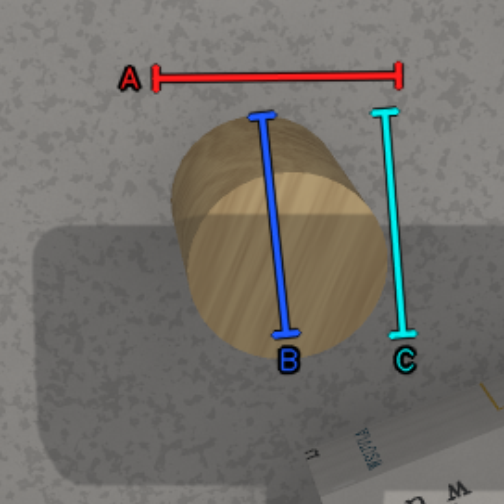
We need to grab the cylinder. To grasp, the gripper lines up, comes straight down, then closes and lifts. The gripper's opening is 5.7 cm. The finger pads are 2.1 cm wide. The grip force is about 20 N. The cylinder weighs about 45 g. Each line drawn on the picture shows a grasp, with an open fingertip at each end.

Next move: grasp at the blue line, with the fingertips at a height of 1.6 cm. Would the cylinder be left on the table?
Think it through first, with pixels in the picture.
Open fingertips: [262, 116] and [286, 334]
Way in: clear.
The fingers overlap it by 3.3 cm from their tips.
Width at the pads: 4.3 cm
Once gripped, the pads press on it head-on.
Weight: about 45 g
Center of mass: [271, 230], 0.2 cm horizontally from the middle of where it's gripped
The pads can hold that.
Answer: No
